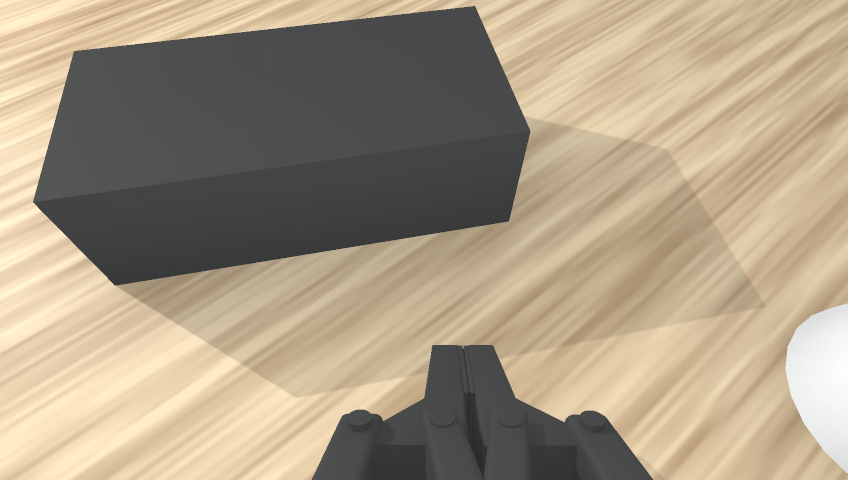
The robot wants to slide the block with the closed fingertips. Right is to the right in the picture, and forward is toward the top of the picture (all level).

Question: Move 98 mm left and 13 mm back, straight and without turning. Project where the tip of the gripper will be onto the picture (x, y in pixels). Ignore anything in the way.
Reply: [41, 437]

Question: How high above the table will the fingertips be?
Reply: 15 mm

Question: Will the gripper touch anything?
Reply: No

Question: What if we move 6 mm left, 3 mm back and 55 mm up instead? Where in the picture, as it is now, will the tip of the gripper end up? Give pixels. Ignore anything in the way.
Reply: [445, 283]

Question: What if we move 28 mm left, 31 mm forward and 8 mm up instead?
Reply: [354, 258]

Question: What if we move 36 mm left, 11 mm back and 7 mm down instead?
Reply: [313, 436]

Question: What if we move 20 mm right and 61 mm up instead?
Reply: [620, 244]
